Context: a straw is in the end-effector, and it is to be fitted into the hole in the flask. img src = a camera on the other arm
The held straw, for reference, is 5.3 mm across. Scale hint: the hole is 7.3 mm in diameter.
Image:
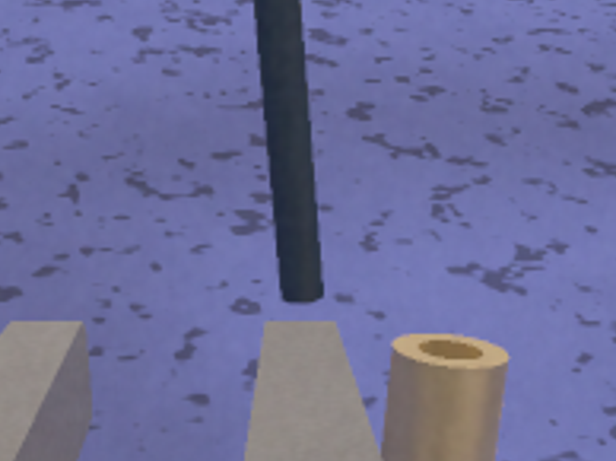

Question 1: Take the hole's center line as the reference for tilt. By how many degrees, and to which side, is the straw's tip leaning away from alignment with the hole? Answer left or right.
8.9 degrees, right

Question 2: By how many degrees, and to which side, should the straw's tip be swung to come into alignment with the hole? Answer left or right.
8.9 degrees, left

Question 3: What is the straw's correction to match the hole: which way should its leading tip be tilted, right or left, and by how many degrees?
Left, 8.9 degrees

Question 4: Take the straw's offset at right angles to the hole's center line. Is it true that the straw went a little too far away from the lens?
Yes

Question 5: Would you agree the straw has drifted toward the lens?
No

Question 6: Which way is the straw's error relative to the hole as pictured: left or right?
Left

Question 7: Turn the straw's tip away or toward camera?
toward

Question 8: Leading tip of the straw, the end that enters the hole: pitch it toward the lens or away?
Toward the lens
